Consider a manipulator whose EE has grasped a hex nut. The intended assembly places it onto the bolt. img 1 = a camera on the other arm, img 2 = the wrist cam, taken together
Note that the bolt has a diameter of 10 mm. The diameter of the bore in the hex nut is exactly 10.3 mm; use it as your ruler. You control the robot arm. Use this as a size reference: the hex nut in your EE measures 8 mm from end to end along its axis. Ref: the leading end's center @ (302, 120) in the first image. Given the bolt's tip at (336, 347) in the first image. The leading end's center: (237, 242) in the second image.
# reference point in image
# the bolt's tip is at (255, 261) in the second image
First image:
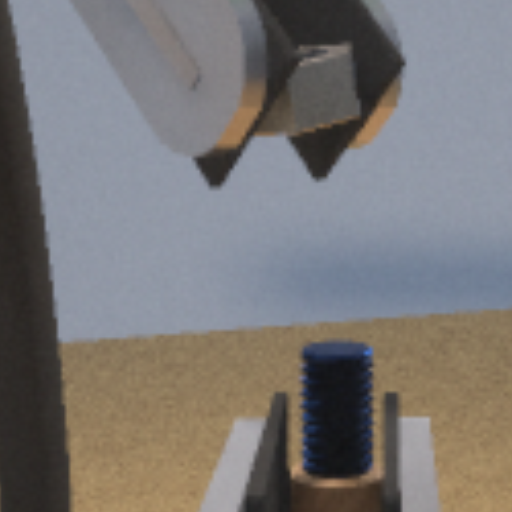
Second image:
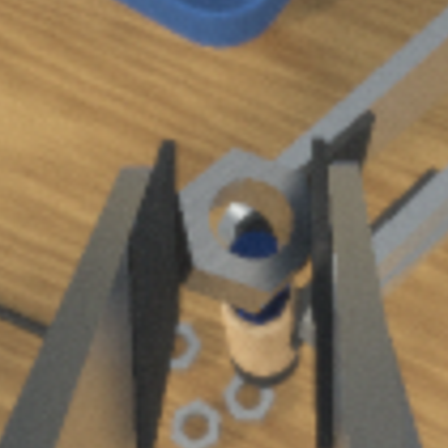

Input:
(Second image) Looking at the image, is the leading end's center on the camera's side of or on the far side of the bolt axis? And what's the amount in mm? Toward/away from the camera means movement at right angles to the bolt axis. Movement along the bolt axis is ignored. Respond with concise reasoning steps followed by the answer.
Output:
The second image: leading end at (237, 242), bolt at (255, 261)
The first image: leading end at (302, 120), bolt at (336, 347)
Let g be the gap along the axis, d the offset away from the second image's camera, and s the offset to the right in the second image
s ≈ -2.1 mm
In the second image it looks 2.6 mm out along the axis: 0.33 g + 0.94 d + 0.02 s = 2.6
In the first image it looks 30.4 mm out along the axis: 0.98 g - 0.13 d - 0.16 s = 30.4
Solving: g = 29.7 mm, d = -7.6 mm
=> camera's side, 7.6 mm
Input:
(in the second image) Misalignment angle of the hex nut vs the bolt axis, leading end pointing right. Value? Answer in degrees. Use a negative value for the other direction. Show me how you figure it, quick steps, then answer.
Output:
Leading end at (237, 242)
10 mm back along its center line: (253, 213)
If it were straight, that would be at (233, 213)
The difference has a component of 20.2 px right
At about 8.46 px/mm, that's 20.2 / 8.46 = 2.4 mm
Its rear end leans asin(2.4 / 10) = 14° that way, so its leading end points left
=> -14
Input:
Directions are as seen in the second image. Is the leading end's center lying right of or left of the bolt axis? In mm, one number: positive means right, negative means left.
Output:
-2.1
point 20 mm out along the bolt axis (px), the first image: (335, 196)
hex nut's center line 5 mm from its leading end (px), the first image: (295, 84)
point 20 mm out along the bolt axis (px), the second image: (250, 212)
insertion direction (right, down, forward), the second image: [0.00, 0.56, 0.83]
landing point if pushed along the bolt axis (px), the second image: (247, 313)
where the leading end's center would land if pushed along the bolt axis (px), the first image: (304, 338)
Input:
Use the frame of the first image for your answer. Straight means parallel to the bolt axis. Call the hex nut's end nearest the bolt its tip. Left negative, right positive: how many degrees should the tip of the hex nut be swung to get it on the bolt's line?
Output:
-10°
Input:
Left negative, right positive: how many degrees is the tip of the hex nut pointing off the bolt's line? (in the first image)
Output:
10°
